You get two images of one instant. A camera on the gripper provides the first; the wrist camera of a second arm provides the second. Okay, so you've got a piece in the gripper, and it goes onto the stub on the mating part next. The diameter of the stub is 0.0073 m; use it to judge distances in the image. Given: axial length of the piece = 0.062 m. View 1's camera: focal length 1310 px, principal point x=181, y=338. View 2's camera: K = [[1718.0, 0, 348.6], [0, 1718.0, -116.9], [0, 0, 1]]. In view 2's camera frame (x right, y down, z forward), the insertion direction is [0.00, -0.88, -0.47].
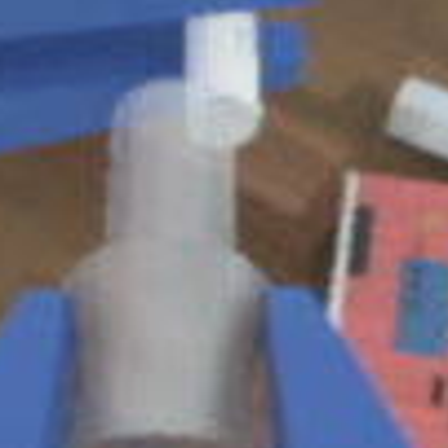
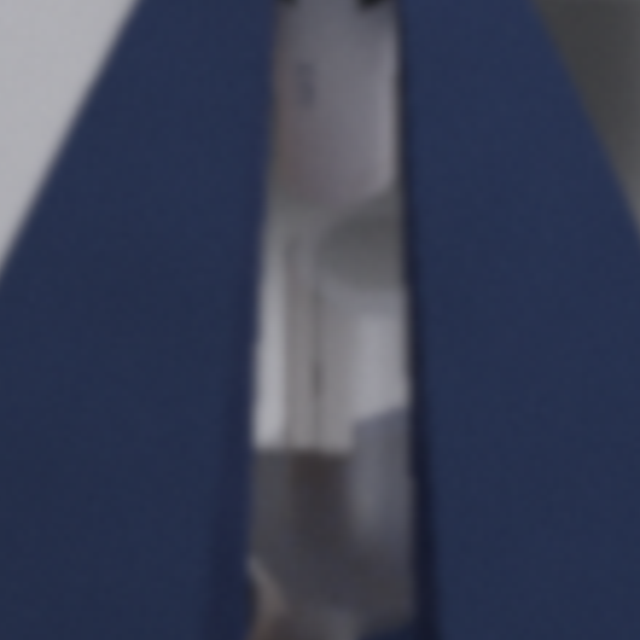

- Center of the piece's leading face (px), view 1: x=172, y=121
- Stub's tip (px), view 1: x=222, y=121
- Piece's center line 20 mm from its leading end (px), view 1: x=167, y=287
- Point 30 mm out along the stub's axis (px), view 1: x=227, y=370
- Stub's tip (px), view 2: x=336, y=169
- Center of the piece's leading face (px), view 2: x=377, y=252
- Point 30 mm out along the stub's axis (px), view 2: x=337, y=502
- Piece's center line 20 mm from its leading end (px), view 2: x=368, y=485
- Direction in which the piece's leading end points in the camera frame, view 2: [0.02, -0.89, -0.46]
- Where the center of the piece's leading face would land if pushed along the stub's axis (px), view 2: x=377, y=218
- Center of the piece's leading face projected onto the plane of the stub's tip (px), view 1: x=172, y=102

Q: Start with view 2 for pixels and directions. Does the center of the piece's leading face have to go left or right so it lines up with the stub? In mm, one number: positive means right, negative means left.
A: -2.6

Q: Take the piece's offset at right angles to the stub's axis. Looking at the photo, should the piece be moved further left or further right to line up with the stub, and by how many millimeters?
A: Further left, 2.6 mm

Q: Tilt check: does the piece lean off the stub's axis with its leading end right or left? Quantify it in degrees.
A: 1° right

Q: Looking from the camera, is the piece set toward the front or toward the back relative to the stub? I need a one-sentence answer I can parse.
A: It is set toward the front.

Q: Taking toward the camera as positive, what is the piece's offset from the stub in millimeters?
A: 4.8 mm

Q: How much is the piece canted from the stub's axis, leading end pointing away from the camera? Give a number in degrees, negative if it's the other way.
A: 1
